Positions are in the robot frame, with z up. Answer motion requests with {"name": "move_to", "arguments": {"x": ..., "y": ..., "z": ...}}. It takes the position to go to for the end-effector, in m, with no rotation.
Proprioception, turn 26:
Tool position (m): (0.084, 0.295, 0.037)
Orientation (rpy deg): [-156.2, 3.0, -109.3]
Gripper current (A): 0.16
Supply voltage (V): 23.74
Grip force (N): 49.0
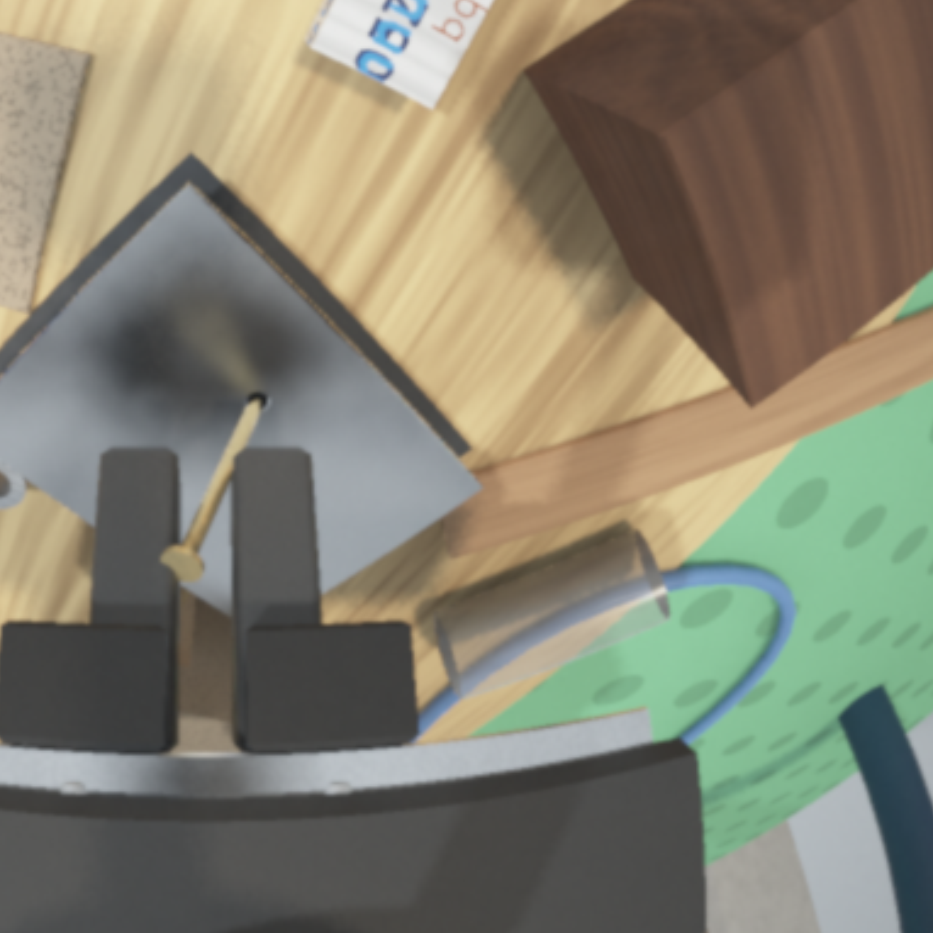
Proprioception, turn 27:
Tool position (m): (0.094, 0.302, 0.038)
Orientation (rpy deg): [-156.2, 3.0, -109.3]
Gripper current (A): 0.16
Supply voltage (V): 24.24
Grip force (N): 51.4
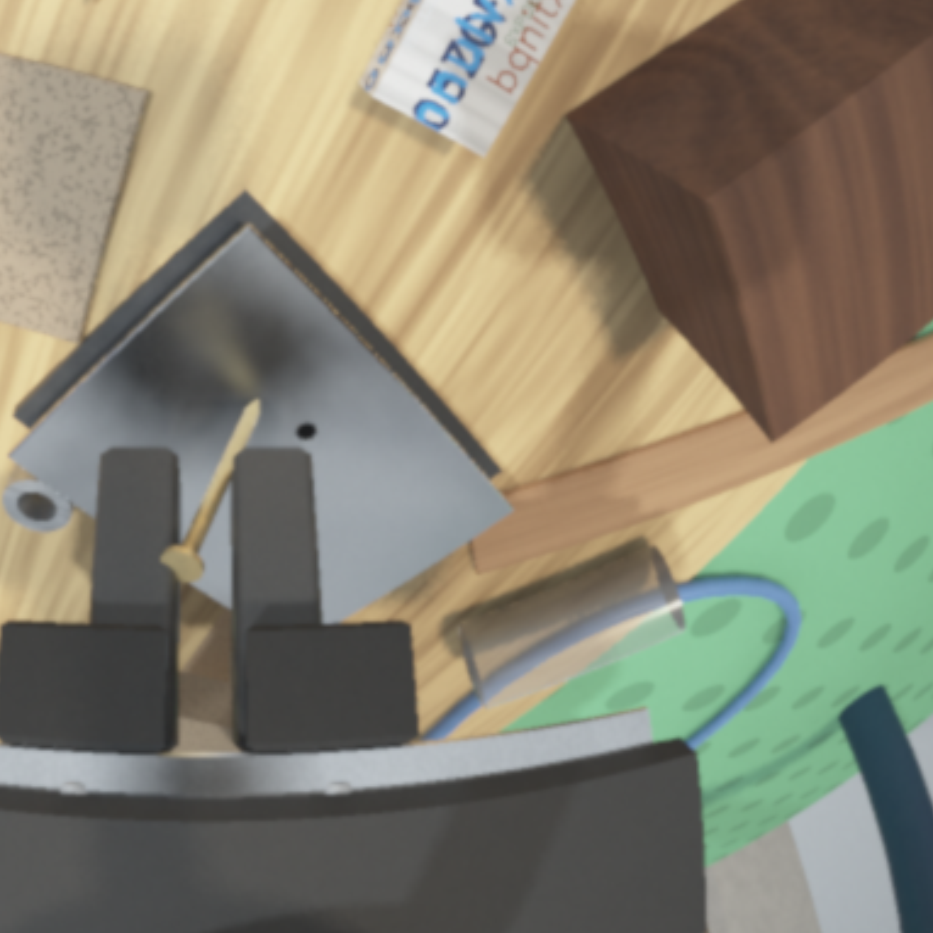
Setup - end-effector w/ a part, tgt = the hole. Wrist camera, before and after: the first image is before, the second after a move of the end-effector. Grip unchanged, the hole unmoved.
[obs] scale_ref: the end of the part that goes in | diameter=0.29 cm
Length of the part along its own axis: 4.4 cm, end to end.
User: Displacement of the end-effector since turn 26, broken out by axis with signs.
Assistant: (0.010, 0.007, 0.001)
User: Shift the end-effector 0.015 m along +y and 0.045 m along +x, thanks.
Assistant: {"name": "move_to", "arguments": {"x": 0.139, "y": 0.317, "z": 0.038}}
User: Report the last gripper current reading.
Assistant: 0.16 A
